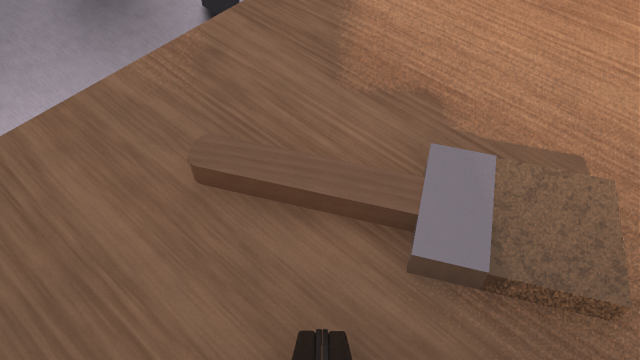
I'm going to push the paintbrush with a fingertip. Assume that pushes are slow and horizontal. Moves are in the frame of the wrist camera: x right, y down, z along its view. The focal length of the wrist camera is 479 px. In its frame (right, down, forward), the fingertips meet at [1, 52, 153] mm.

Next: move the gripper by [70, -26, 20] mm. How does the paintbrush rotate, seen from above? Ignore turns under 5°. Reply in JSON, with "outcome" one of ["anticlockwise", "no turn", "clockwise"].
{"outcome": "anticlockwise"}
